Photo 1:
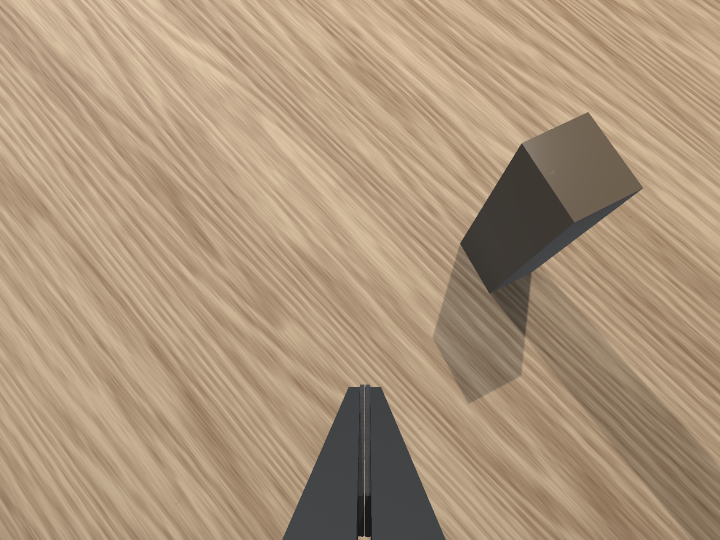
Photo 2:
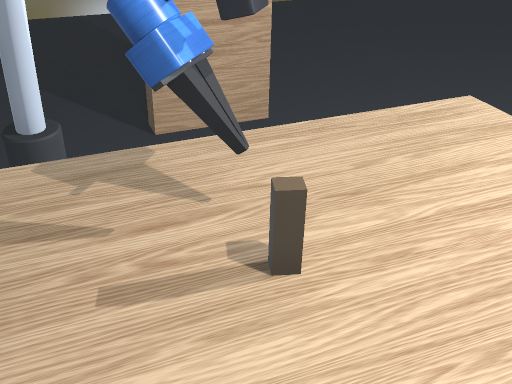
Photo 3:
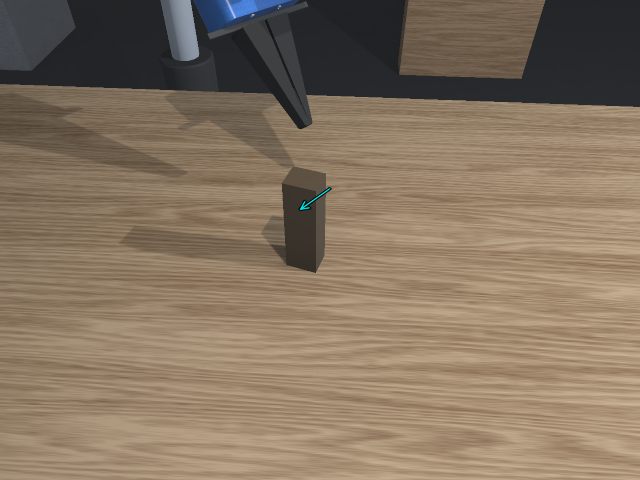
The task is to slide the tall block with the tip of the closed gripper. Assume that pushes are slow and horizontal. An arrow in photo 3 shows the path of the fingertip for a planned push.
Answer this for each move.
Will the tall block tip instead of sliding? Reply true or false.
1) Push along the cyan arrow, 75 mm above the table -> true
